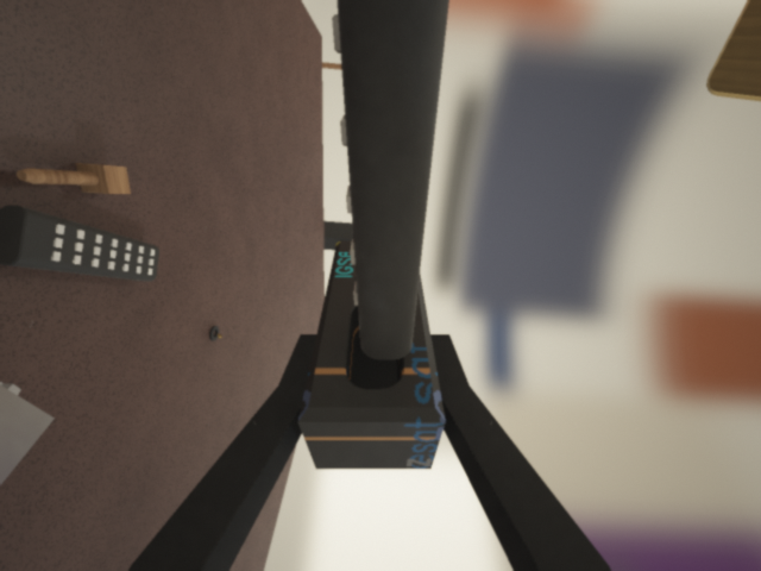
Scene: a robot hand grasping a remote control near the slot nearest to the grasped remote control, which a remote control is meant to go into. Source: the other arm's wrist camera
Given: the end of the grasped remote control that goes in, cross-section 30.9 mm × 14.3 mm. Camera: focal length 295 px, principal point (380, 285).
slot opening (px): (374, 337)
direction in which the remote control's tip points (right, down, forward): [0.00, 0.77, 0.64]

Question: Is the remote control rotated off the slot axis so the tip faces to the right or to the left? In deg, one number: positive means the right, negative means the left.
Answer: 0
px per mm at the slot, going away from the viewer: 2.7

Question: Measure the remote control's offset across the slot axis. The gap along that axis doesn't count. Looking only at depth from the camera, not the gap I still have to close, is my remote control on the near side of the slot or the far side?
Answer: It's on the far side.
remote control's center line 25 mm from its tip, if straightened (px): (386, 247)
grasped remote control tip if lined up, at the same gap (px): (374, 333)
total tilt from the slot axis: 0°
